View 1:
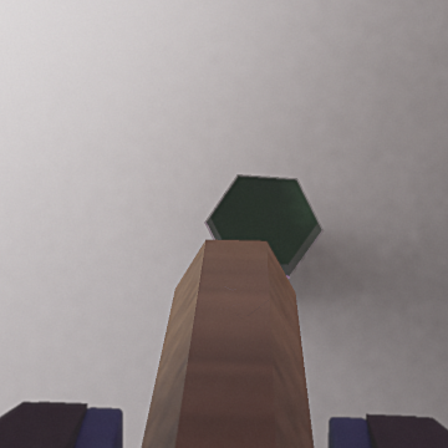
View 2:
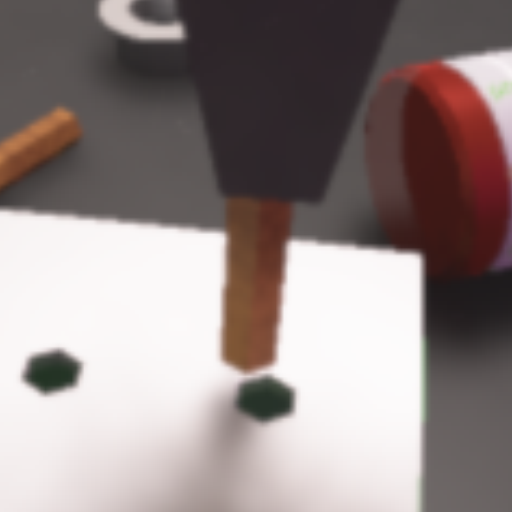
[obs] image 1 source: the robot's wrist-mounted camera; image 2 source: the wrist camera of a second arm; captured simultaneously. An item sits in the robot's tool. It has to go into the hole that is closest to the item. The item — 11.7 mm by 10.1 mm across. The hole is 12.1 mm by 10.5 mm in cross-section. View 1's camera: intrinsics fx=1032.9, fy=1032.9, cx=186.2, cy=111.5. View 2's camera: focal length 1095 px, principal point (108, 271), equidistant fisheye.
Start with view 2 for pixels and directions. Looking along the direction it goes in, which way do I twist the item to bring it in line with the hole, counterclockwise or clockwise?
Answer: Twist it 3° clockwise.
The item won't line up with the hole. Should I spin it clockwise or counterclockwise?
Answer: Spin it 3° clockwise.
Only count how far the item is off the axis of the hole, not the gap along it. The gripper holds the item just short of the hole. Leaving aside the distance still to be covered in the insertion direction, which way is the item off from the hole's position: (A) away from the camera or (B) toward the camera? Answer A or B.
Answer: A
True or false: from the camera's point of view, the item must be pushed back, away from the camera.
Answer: False
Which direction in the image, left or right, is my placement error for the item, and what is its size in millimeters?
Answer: Left, 3.9 mm
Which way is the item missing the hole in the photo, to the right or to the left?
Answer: It's missing it to the left.
